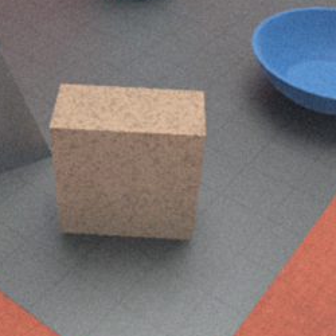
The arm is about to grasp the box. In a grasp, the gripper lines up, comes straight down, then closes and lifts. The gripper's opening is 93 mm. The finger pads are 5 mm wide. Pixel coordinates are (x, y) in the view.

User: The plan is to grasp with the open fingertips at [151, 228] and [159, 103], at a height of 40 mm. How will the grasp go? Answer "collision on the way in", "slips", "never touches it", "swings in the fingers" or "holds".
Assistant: holds
